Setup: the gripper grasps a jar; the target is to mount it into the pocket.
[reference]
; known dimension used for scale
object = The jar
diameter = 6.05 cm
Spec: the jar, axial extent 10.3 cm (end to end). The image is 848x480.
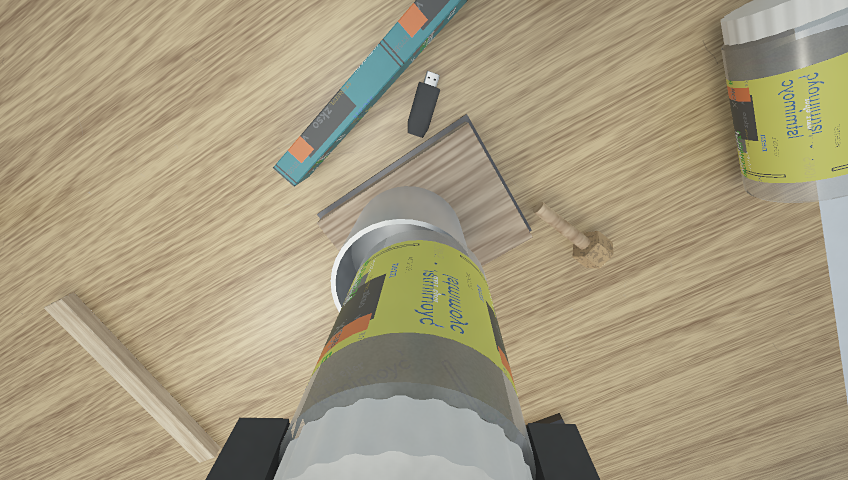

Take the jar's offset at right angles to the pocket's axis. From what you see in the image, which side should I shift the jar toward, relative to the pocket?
The left
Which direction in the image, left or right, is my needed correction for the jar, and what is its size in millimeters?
Left, 8 mm
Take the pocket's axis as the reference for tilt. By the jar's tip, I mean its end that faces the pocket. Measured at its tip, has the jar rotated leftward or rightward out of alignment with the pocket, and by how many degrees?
Rightward, 2.1°
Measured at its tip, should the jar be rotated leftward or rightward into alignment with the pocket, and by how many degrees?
Leftward, 2.1°
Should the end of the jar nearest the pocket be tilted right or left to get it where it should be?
left
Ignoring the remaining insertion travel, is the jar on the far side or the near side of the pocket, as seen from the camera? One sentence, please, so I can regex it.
It is on the near side.
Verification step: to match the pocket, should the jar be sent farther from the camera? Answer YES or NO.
YES
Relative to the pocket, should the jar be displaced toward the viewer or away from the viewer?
Away from the viewer
